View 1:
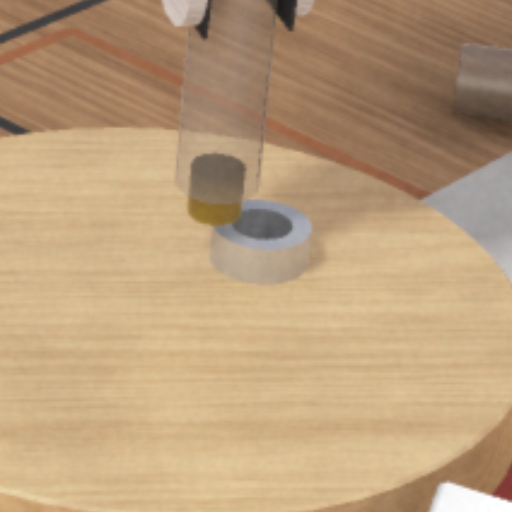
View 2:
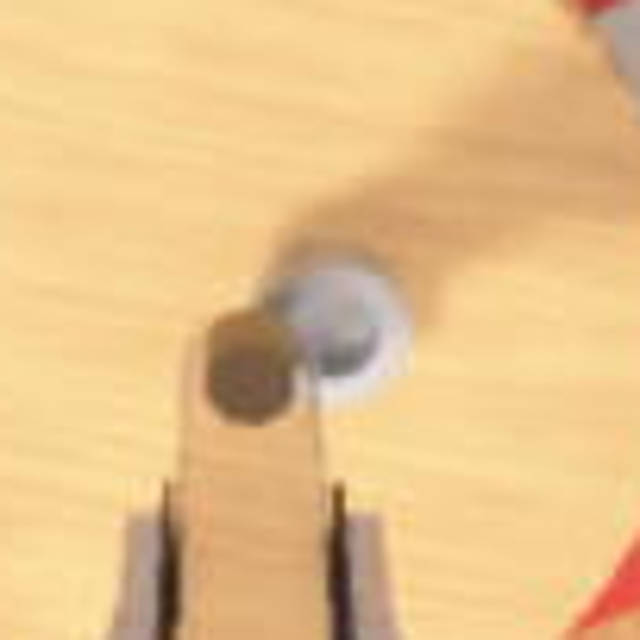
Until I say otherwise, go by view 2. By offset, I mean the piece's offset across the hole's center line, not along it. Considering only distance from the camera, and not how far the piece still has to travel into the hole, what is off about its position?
It is too close to the camera

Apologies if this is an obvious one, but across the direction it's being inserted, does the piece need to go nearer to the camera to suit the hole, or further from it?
further

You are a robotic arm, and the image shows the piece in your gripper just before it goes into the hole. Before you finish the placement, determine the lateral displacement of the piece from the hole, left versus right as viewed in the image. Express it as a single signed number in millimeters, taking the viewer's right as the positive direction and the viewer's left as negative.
-7.9 mm

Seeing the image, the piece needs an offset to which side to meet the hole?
The right

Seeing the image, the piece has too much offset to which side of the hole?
The left
